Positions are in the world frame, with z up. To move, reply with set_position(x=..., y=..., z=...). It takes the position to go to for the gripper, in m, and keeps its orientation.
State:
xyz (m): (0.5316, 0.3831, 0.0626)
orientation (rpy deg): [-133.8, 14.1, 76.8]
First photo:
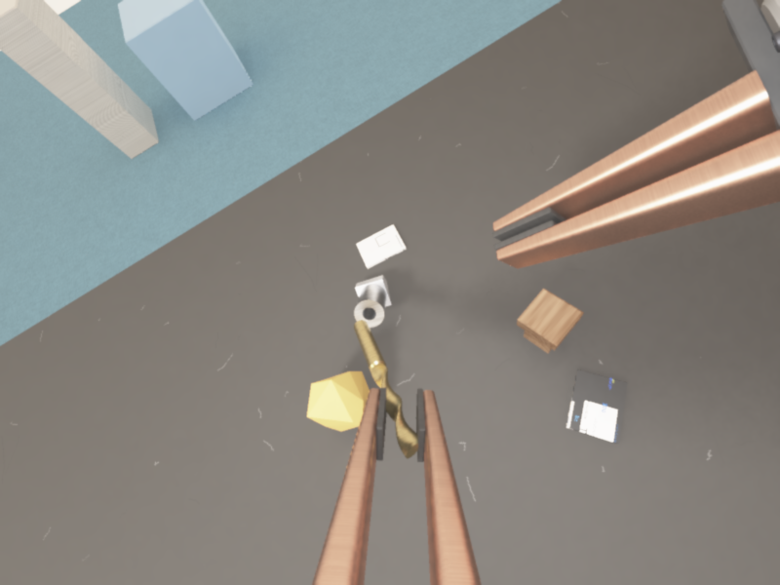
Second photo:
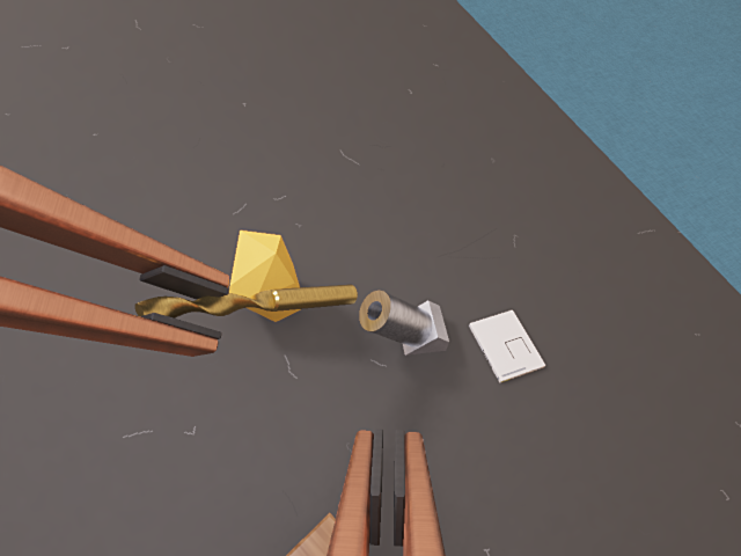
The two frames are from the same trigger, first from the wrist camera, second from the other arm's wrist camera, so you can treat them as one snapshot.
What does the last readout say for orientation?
[-133.8, 14.1, 76.8]
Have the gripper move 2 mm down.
set_position(x=0.5316, y=0.3831, z=0.0606)
